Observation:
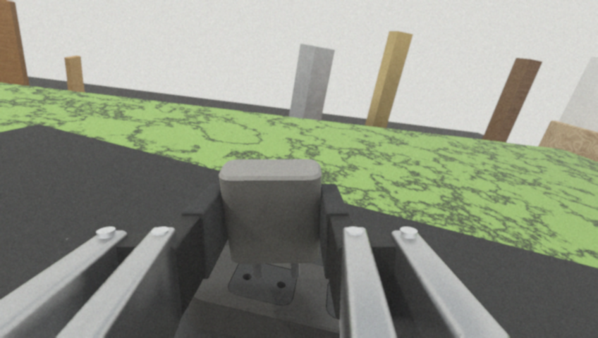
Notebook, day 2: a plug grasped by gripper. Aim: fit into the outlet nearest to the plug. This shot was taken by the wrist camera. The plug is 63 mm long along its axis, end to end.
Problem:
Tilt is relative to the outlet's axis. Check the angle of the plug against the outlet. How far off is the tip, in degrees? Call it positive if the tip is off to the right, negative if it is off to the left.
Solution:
+9°

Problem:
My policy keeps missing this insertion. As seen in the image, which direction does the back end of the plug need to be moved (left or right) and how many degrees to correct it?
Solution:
Right, 9 degrees

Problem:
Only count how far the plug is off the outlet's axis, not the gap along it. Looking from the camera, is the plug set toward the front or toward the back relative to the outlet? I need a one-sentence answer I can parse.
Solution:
It is set toward the front.

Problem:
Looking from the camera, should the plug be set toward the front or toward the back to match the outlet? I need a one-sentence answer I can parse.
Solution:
It should be set toward the back.

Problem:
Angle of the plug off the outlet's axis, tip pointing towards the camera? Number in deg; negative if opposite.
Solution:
-6

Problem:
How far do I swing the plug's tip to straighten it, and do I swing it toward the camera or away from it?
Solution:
6°, toward the camera

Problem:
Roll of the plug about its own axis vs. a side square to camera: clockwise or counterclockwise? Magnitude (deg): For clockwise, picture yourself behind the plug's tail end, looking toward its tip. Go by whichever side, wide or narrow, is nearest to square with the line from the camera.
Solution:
6° clockwise

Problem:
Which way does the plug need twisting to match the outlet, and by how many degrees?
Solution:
Clockwise, 9°

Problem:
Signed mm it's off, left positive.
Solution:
-6.0 mm
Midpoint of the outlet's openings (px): (264, 280)
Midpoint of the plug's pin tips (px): (276, 276)
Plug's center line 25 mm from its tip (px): (274, 238)

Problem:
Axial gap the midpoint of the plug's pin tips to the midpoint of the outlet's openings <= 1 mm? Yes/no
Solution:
No
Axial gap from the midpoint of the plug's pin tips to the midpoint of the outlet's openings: 11.0 mm
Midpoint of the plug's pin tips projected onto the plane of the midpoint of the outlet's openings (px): (273, 292)
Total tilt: 11°
